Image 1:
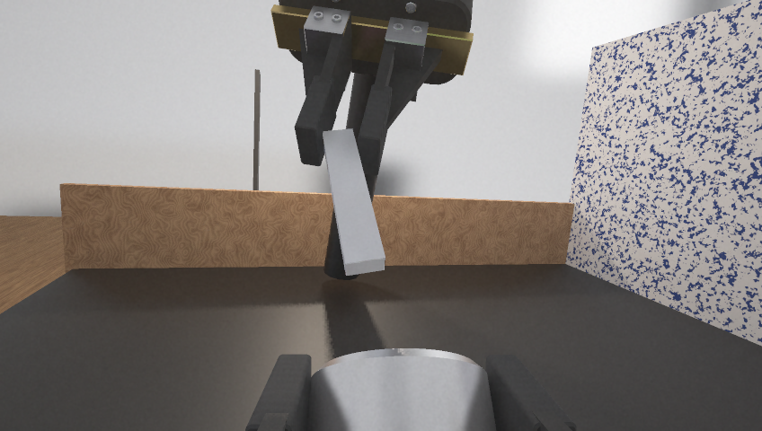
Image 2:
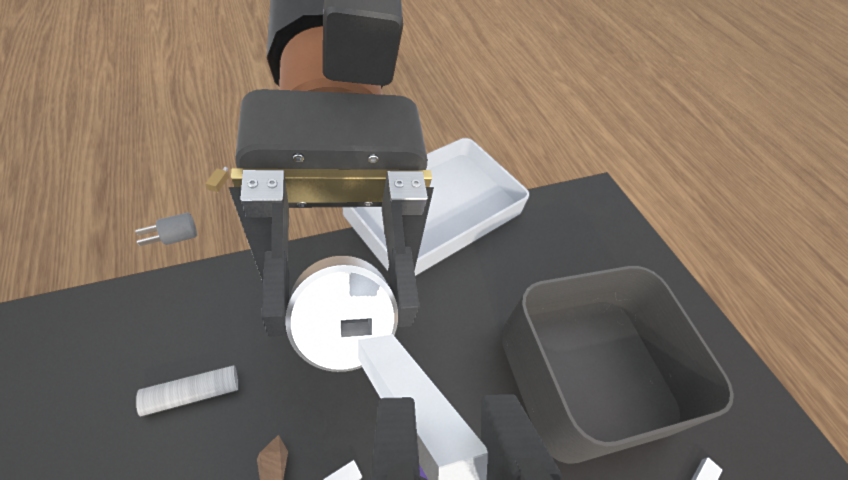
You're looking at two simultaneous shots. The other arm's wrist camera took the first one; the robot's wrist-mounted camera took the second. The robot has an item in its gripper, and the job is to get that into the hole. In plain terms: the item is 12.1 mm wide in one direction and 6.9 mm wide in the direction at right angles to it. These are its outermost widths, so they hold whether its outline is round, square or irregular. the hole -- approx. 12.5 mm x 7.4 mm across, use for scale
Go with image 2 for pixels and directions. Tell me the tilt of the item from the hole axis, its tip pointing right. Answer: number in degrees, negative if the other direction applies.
-10

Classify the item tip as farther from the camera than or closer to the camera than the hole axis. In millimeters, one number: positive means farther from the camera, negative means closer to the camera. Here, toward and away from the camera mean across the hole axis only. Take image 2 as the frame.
-3.4

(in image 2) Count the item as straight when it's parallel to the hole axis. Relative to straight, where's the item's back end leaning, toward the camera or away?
It's leaning away from the camera.
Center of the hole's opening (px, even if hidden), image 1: (378, 374)
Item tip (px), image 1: (365, 267)
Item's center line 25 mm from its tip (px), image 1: (352, 205)
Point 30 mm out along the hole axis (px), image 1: (377, 273)
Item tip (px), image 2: (374, 345)
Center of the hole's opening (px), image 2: (356, 327)
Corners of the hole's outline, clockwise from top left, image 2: (340, 320), (372, 318), (372, 335), (340, 337)
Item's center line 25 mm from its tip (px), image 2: (401, 383)
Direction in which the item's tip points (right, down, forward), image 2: [-0.40, -0.22, 0.89]
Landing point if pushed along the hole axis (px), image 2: (366, 316)
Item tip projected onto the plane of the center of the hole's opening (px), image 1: (364, 370)
